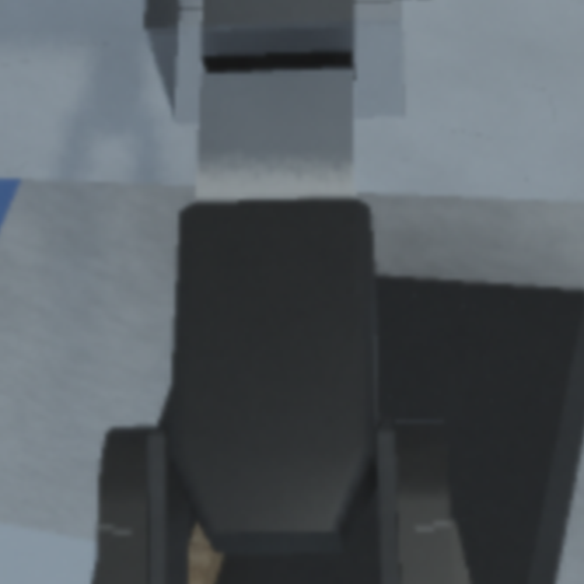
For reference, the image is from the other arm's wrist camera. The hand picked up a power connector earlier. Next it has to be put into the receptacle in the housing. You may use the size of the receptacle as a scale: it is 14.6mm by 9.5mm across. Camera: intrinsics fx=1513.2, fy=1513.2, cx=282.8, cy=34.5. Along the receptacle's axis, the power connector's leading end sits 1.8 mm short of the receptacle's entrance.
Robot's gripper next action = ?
It's lined up and straight, so push it straight in.
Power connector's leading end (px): [280, 93]
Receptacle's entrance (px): [280, 77]
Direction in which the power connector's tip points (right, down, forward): [0.01, -0.86, 0.52]
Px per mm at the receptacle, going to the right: 10.2
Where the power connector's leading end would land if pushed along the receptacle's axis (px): [280, 77]
